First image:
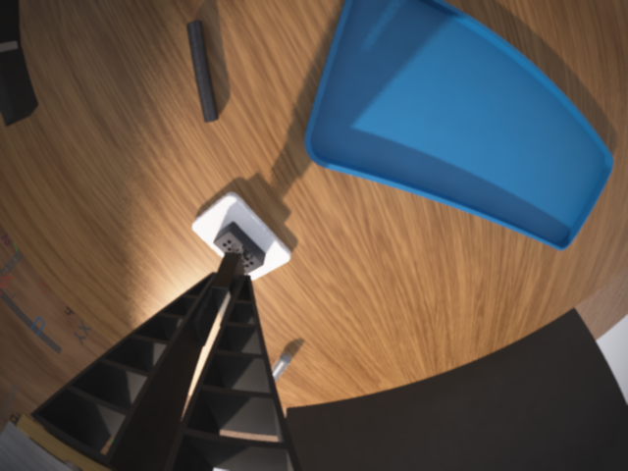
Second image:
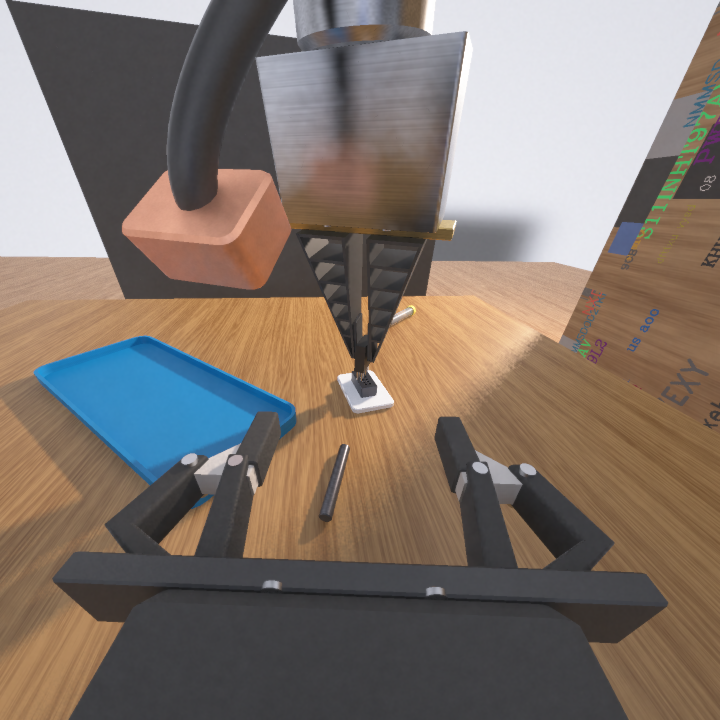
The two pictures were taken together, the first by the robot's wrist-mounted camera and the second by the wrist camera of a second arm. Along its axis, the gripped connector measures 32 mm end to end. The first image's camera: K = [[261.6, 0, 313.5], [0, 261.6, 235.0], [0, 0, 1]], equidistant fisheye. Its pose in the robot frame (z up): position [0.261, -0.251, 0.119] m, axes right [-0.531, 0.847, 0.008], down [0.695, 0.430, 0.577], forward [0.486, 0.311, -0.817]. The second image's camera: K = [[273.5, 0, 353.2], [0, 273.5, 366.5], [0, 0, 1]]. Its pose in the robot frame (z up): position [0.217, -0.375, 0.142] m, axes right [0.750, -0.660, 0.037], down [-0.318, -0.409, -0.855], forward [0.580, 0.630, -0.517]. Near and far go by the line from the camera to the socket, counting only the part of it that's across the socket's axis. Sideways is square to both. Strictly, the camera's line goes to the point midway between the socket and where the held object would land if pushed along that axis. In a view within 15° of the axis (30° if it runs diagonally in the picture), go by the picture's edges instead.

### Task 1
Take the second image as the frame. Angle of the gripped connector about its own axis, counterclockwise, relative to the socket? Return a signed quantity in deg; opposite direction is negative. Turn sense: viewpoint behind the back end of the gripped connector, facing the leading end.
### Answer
-38
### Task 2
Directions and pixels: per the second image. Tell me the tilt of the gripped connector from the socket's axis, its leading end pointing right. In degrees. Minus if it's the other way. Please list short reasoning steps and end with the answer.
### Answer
Leading end at [362, 374]
30 mm back along its center line: [365, 342]
If it were straight, that would be at [364, 342]
The difference has a component of 0.6 px right
At about 1.27 px/mm, that's 0.6 / 1.27 = 0.5 mm
Its back end leans asin(0.5 / 30) = 1° that way, so its leading end points left
=> -1
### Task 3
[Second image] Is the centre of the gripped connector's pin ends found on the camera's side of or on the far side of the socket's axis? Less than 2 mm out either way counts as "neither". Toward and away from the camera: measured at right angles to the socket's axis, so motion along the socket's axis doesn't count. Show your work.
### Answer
The second image: leading end at [362, 374], socket at [364, 378]
The first image: leading end at [239, 258], socket at [238, 254]
Let g be the gap along the axis, d the offset away from the second image's camera, and s the offset to the right in the second image
s ≈ -1.6 mm
In the second image it looks 2.9 mm out along the axis: 0.84 g + 0.55 d = 2.9
In the first image it looks 1.4 mm across the axis (right is positive): 0.61 d - 0.79 s = 1.4
Solving: g = 3.3 mm, d = 0.2 mm
=> neither
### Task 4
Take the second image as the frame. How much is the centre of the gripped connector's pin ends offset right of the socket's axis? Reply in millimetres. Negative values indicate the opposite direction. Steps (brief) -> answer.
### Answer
Leading end at [362, 374], socket at [364, 378]
Gap along the axis ≈ 3.3 mm
Pushed straight in, it lands at [362, 377]
Its miss has a component of 1.8 px left
Scale that way ≈ 1.18 px/mm
Offset = 1.8 / 1.18 = 1.5 mm
=> -1.5
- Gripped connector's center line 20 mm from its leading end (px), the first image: [230, 285]
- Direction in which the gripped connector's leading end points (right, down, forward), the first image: [0.01, -0.58, 0.82]
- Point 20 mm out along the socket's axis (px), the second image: [365, 357]
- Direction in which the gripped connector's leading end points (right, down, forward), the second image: [-0.05, 0.85, 0.52]
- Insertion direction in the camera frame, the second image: [-0.04, 0.86, 0.52]
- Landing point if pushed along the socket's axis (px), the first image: [241, 254]
